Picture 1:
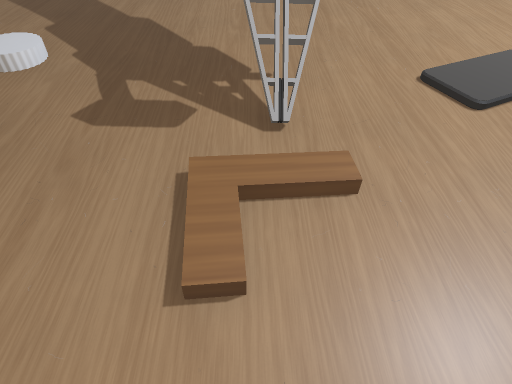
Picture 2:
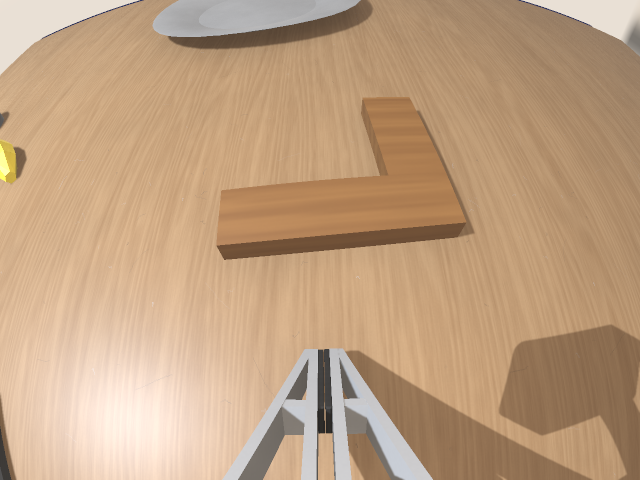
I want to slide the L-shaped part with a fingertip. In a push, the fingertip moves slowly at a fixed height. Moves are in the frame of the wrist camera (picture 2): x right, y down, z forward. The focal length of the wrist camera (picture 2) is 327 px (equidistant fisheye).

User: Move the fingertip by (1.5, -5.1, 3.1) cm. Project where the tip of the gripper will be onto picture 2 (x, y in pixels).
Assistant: (360, 214)

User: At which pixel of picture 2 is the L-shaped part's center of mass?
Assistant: (366, 180)

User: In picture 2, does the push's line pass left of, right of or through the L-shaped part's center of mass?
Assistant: Through it

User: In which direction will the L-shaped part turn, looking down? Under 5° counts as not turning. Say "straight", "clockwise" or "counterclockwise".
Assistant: straight

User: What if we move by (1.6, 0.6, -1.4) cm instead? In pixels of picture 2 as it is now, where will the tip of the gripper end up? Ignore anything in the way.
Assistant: (376, 393)

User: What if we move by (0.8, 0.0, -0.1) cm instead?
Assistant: (347, 362)
